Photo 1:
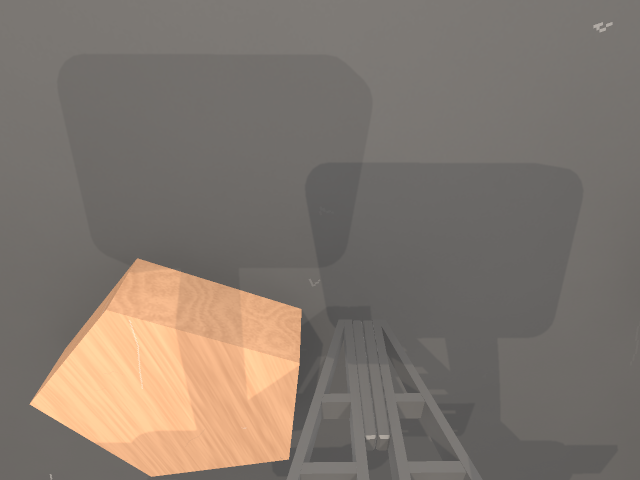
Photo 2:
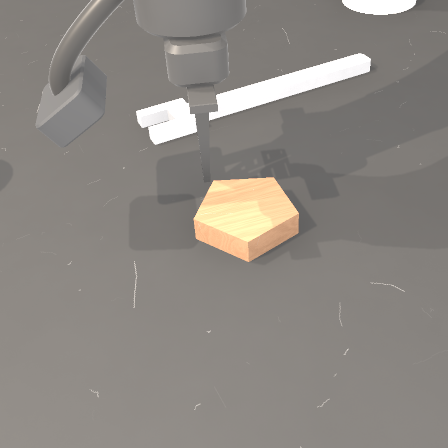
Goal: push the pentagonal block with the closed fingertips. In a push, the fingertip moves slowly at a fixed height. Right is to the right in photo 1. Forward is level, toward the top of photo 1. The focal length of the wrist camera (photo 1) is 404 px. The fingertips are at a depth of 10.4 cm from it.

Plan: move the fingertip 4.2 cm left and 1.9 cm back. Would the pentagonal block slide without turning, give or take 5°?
No.
